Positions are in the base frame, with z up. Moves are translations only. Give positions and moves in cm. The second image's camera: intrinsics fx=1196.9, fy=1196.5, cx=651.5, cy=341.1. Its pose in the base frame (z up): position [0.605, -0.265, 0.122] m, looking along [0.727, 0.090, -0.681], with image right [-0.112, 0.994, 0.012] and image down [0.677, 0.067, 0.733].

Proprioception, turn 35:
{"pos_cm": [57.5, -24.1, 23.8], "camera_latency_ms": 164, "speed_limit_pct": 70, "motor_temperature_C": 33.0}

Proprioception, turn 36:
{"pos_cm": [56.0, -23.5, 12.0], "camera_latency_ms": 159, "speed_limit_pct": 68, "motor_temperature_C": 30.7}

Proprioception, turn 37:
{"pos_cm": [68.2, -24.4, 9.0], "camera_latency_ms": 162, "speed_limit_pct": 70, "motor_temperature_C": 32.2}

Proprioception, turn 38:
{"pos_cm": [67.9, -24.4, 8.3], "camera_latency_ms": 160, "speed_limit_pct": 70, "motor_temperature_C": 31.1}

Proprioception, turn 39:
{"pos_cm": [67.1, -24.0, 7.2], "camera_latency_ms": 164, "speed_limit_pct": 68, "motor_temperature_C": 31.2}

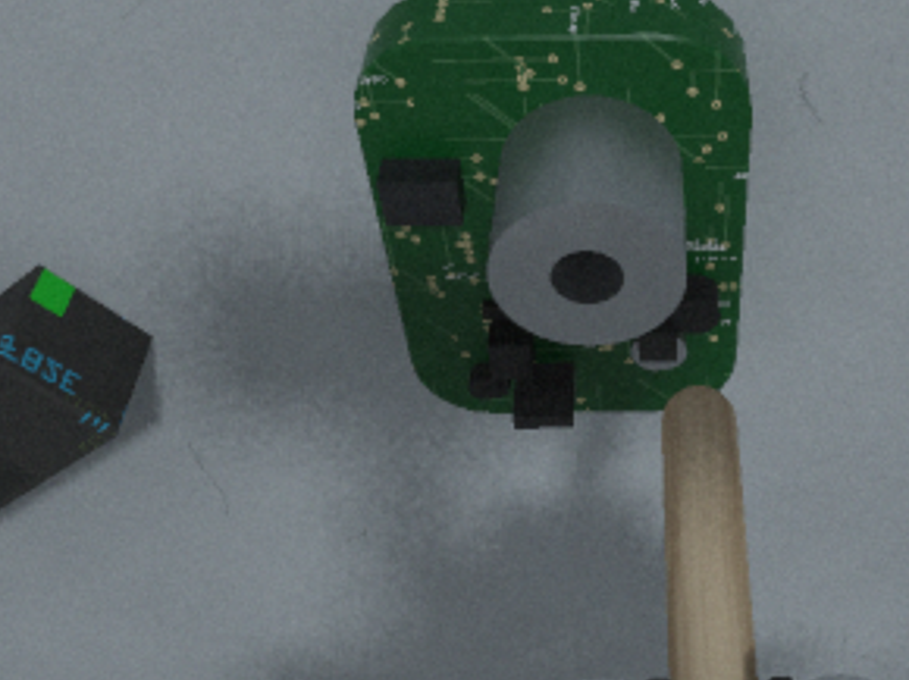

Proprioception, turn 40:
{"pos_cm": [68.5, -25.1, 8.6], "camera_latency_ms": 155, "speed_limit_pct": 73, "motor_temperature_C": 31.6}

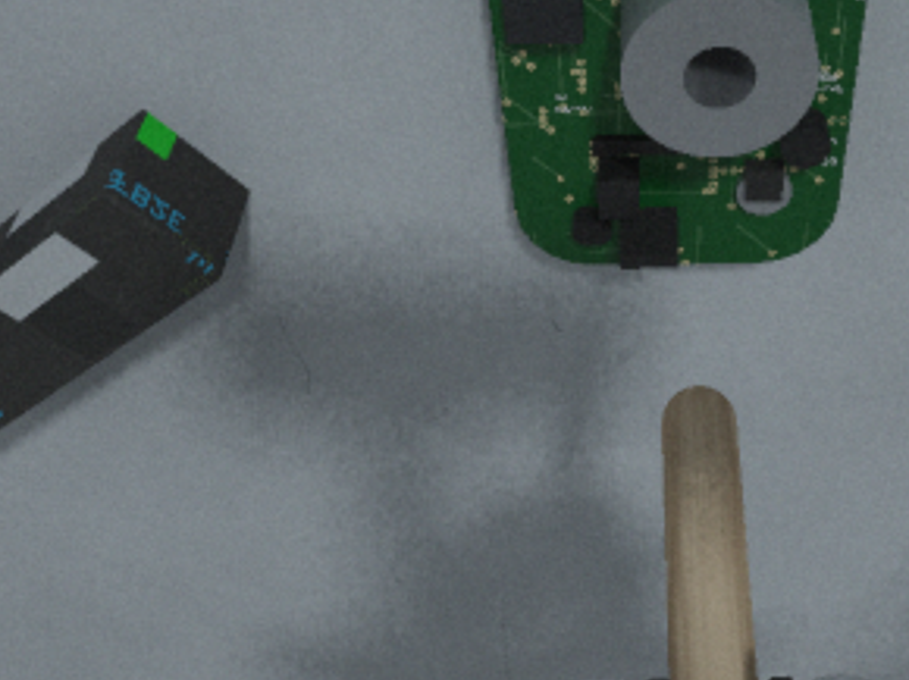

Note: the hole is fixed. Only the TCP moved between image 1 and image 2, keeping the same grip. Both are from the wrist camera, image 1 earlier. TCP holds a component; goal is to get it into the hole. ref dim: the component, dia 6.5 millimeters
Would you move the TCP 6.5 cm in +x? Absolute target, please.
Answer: [75.0, -25.1, 8.6]
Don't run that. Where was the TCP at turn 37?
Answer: [68.2, -24.4, 9.0]
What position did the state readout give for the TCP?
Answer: [68.5, -25.1, 8.6]
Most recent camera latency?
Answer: 155 ms
